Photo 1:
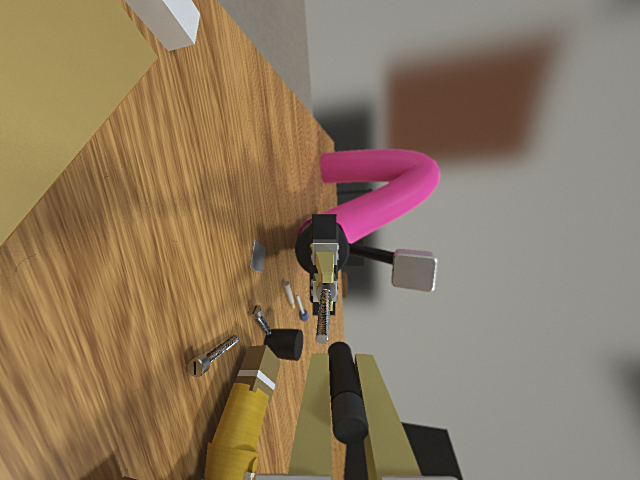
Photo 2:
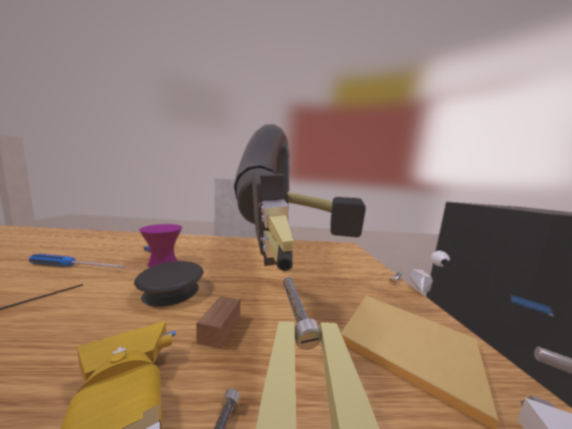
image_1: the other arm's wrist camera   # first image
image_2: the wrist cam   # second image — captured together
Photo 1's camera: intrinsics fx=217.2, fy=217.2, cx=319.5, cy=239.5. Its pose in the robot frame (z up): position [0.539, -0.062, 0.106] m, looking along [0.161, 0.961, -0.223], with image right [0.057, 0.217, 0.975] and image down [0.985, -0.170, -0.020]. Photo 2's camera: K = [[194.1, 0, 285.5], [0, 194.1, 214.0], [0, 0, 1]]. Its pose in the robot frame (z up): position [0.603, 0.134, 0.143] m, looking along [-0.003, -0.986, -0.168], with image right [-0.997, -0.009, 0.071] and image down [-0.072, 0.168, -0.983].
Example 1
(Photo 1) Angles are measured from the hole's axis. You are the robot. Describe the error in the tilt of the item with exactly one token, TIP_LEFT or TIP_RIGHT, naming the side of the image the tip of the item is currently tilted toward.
TIP_LEFT
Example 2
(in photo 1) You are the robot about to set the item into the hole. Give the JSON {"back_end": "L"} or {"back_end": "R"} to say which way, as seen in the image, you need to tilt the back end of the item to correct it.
{"back_end": "L"}
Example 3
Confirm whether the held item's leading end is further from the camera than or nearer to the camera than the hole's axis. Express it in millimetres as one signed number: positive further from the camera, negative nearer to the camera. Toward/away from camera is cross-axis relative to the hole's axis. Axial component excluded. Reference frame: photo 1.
-2.6
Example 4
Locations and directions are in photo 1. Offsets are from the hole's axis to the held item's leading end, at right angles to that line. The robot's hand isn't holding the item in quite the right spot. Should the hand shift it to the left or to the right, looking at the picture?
It should shift it to the right.
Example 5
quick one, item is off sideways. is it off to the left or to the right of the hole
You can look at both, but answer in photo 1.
to the left
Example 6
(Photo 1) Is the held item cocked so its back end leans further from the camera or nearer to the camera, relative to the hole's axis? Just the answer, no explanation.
nearer
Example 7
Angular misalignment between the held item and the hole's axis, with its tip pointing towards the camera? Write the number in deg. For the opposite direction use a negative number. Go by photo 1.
-13.8
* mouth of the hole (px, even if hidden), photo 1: [339, 351]
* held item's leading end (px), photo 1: [321, 339]
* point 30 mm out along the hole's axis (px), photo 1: [333, 316]
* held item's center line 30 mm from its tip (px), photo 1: [325, 297]
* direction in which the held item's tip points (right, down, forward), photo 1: [-0.08, 0.40, -0.91]
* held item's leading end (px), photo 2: [287, 280]
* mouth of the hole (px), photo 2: [284, 264]
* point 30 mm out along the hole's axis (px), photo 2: [282, 304]
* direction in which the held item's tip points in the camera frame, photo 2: [-0.22, -0.30, 0.93]
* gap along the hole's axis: 5.7 mm
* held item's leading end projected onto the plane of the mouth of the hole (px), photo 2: [287, 274]
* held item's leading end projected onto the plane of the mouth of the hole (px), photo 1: [322, 347]
